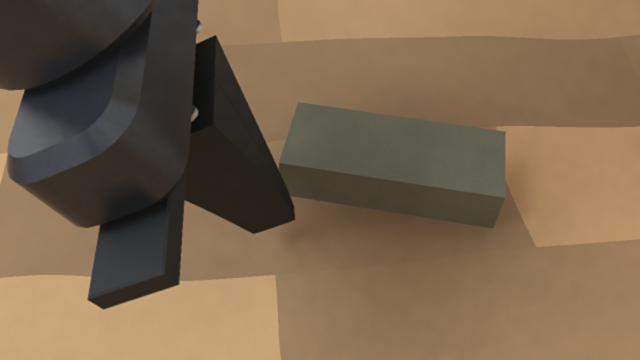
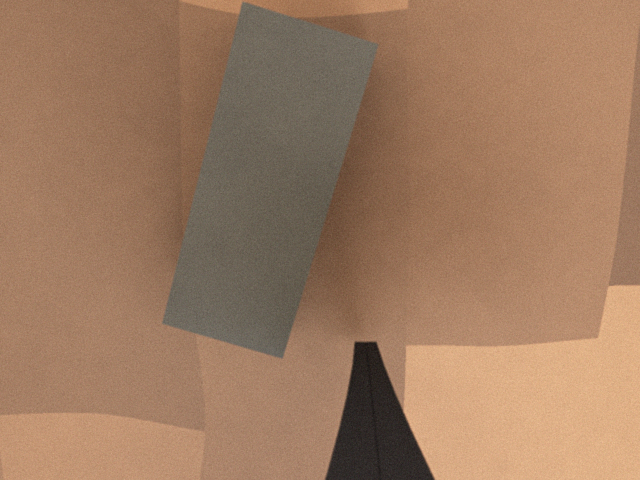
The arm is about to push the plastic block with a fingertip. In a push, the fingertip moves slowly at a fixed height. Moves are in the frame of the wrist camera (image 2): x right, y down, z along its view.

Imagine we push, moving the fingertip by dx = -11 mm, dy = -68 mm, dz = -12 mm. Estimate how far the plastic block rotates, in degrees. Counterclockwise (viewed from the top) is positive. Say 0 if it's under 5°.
14
